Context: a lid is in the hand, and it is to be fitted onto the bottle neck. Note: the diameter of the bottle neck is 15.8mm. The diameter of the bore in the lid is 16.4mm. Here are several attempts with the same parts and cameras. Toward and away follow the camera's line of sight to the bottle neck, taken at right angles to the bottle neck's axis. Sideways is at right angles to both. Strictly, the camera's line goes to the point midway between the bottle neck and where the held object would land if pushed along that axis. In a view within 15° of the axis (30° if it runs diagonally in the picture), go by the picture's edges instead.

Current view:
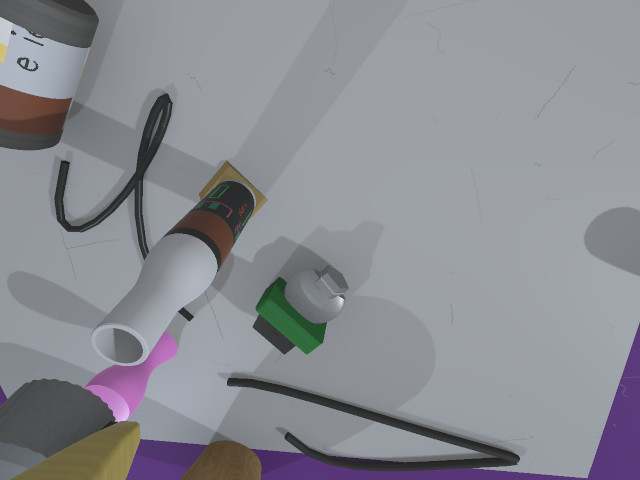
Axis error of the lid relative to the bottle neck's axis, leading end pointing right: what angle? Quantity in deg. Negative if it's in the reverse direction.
0.0

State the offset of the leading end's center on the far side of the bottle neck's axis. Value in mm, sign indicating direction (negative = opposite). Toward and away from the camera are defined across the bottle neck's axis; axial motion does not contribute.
0
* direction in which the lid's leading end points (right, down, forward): [0.04, -0.45, 0.89]

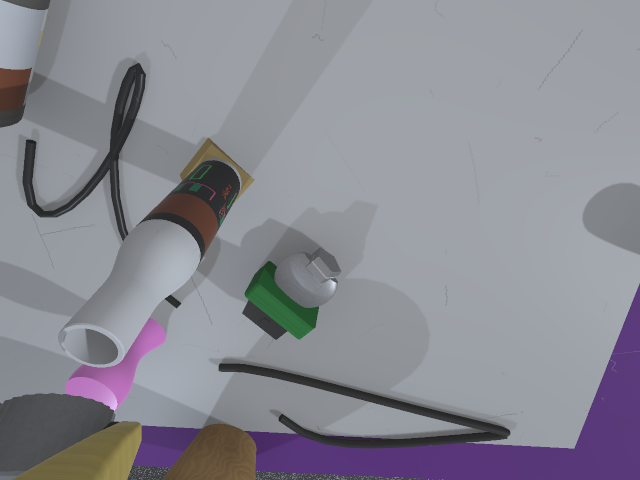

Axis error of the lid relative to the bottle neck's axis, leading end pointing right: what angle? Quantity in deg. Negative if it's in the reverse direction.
-13.8

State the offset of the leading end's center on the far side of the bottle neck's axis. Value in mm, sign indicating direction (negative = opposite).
+3
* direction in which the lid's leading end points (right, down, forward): [-0.11, -0.69, 0.72]

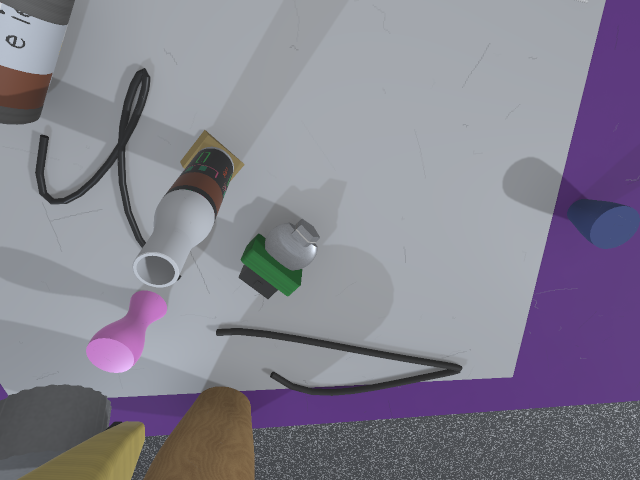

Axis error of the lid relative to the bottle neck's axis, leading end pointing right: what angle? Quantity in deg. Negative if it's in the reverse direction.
-15.0
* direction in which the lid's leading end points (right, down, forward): [-0.32, -0.59, 0.74]

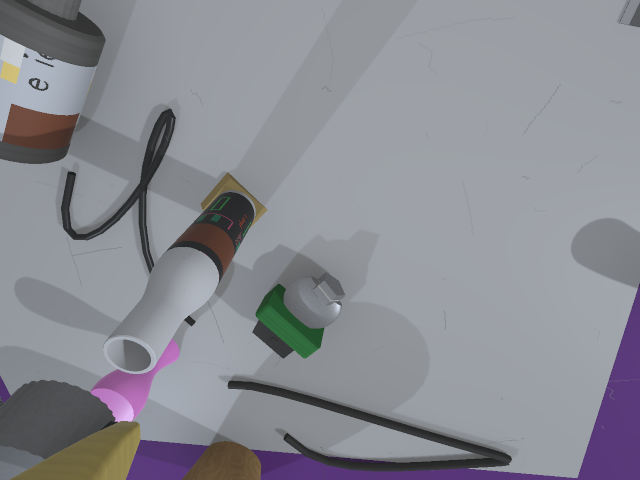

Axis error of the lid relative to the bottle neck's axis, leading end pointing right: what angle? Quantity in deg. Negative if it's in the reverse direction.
-1.0

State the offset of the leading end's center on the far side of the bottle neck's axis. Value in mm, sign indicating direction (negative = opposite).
-7
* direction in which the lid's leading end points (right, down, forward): [0.04, -0.48, 0.88]

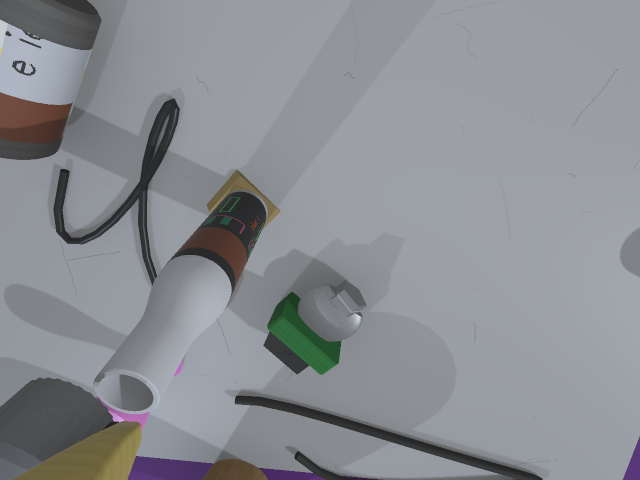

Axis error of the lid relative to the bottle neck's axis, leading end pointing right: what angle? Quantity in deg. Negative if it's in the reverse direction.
+5.3
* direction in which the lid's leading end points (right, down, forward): [0.14, -0.43, 0.89]

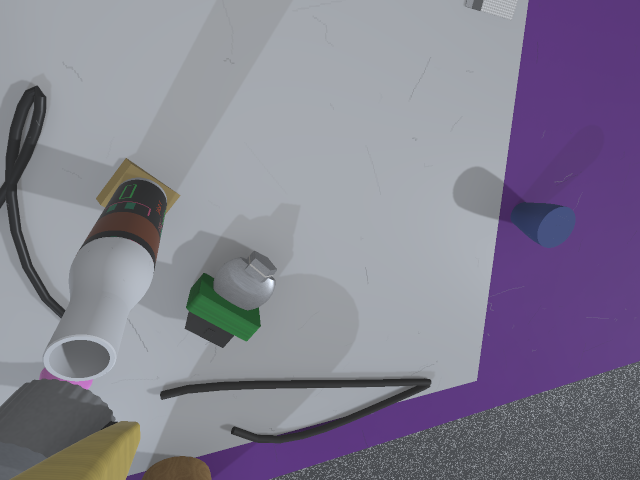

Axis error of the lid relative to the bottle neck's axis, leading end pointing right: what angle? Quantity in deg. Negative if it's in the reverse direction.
+18.6

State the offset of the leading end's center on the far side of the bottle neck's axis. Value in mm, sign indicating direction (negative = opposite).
+1
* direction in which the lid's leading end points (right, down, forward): [0.04, -0.45, 0.89]

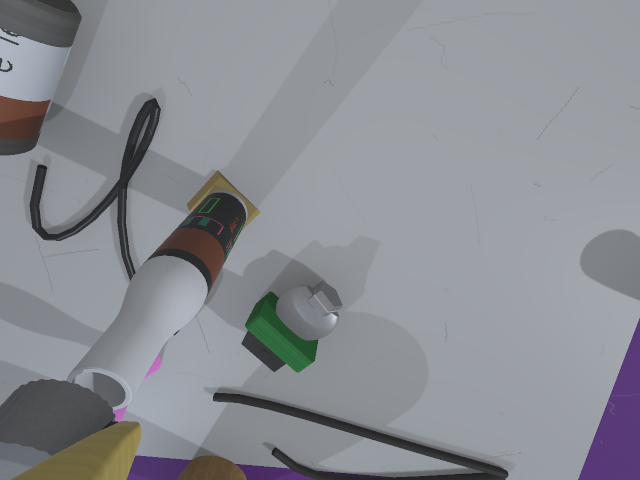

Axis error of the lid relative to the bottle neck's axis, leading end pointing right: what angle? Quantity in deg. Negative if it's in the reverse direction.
-1.9

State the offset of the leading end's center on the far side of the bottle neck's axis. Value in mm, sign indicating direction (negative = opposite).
-2
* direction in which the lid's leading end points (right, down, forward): [-0.03, -0.46, 0.89]

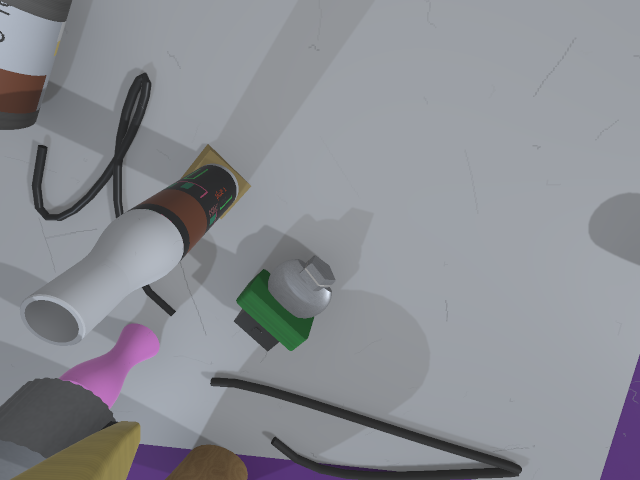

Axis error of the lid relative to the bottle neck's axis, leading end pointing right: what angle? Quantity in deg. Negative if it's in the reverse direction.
+0.7

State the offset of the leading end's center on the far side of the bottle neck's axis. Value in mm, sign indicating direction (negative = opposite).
+2
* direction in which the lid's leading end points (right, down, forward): [0.08, -0.43, 0.90]
